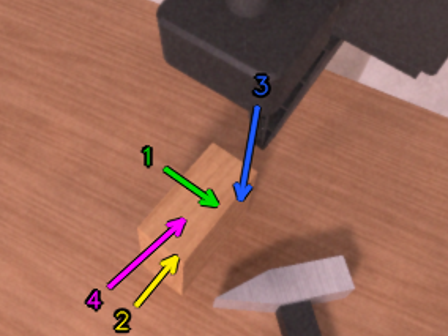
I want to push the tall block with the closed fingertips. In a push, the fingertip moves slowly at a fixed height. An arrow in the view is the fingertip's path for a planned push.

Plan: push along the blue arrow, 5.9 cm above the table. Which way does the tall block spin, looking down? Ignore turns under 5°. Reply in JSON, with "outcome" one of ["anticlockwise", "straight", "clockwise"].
{"outcome": "clockwise"}
